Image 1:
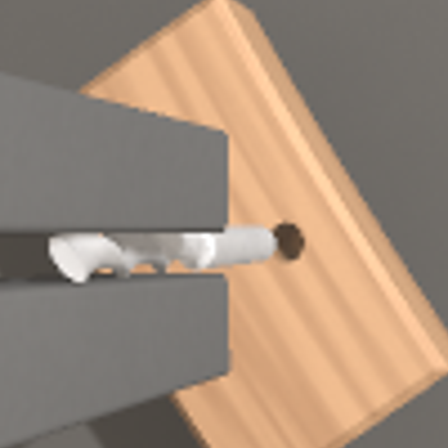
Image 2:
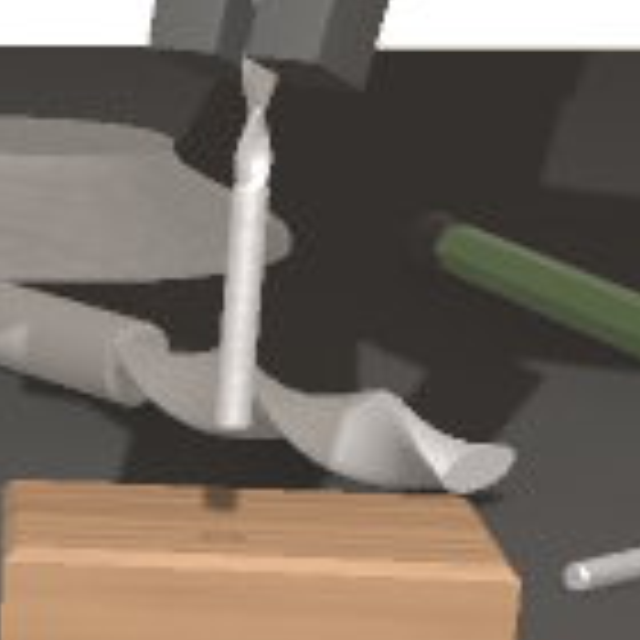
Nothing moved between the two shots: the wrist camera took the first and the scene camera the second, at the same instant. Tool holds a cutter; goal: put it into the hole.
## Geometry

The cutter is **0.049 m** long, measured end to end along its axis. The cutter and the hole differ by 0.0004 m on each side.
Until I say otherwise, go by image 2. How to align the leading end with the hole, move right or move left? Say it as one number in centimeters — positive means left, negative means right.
0.01
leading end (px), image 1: [260, 244]
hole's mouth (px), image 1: [285, 242]
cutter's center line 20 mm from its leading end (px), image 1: [201, 248]
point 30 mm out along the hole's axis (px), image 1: [205, 247]
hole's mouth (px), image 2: [222, 537]
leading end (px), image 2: [232, 427]
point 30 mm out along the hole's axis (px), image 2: [248, 210]
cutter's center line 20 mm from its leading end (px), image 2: [249, 207]
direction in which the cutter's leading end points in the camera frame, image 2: [-0.02, 0.94, 0.34]
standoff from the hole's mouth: 1.03 cm
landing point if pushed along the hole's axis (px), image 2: [223, 536]
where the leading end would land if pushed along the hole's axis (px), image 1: [283, 242]
